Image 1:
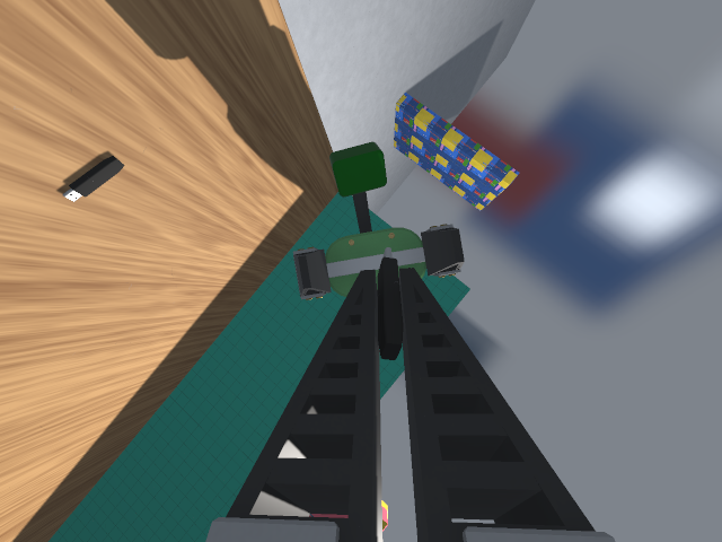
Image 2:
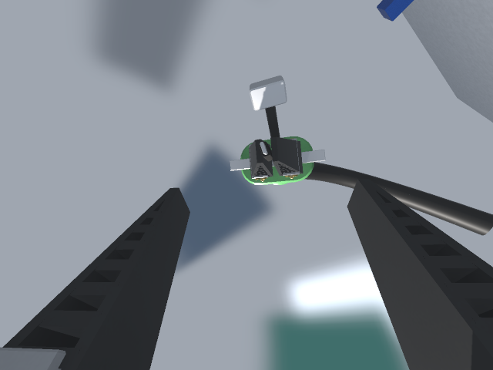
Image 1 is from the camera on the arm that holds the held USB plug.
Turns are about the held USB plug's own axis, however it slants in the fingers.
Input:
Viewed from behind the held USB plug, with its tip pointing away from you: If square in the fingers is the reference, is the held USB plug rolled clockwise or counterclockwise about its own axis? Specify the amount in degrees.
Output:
14° clockwise
